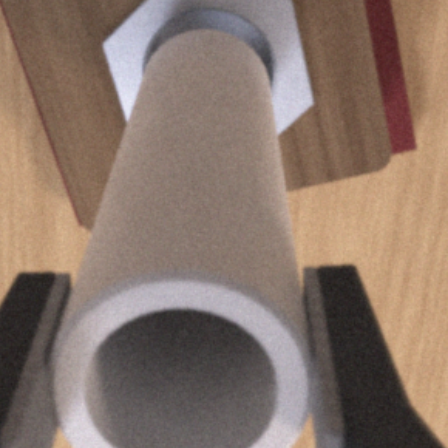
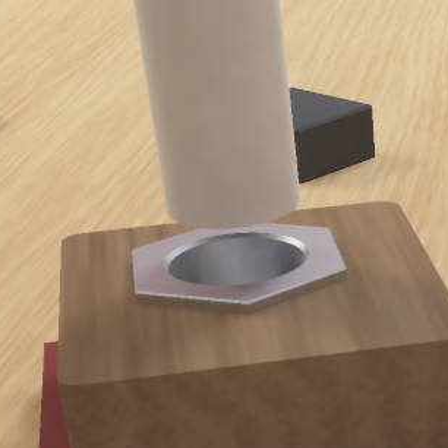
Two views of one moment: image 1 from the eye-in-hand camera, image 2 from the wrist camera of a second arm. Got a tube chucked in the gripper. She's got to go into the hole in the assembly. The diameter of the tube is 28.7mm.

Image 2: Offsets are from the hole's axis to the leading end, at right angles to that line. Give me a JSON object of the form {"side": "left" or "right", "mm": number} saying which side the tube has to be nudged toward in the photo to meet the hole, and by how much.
{"side": "left", "mm": 0.8}

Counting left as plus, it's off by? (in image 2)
-0.8 mm

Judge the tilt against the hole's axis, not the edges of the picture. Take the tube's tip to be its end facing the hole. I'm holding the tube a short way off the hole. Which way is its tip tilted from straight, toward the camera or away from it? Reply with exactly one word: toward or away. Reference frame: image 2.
away

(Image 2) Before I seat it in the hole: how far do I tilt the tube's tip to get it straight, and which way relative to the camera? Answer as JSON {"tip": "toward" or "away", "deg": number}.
{"tip": "toward", "deg": 2}

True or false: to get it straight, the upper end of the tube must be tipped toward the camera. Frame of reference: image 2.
False
